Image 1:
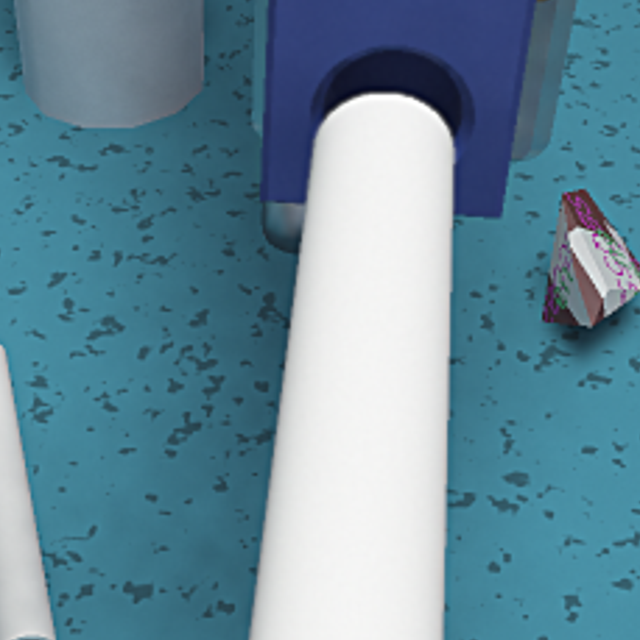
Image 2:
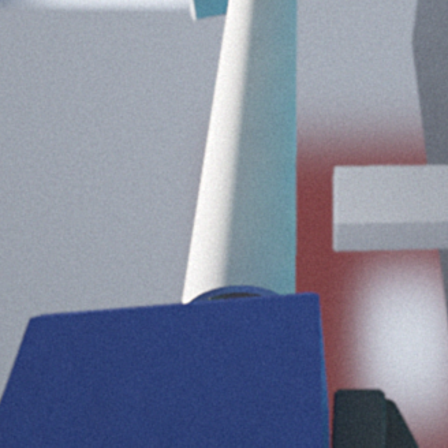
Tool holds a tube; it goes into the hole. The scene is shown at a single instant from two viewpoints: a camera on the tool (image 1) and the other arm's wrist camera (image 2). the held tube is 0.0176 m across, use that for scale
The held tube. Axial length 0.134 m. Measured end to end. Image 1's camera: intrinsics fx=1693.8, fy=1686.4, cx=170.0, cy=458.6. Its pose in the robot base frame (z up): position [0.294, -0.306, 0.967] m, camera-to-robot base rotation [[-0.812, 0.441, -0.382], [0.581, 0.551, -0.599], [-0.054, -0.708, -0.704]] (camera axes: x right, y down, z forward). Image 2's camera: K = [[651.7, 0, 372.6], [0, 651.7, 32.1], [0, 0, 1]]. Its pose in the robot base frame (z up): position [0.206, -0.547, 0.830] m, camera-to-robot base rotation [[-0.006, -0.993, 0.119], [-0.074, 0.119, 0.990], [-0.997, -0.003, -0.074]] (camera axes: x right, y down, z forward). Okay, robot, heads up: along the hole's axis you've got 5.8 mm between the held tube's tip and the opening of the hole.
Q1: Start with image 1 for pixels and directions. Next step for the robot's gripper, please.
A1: Move the tube 0.8 mm to the right and 1.7 mm toward the viewer. Then slide it straight in.
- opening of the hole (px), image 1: (391, 118)
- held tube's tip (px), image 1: (383, 154)
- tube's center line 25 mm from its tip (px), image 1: (373, 274)
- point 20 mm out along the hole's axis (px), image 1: (385, 208)
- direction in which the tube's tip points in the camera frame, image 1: [0.13, -0.68, 0.72]
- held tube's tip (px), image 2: (238, 317)
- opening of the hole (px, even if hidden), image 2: (224, 357)
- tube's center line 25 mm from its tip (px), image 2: (248, 191)
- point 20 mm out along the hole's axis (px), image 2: (235, 244)
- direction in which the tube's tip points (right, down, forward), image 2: [0.09, 0.59, -0.80]
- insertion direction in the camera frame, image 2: [0.09, 0.59, -0.80]
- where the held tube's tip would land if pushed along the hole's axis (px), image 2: (235, 354)
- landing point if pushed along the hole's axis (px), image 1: (385, 129)
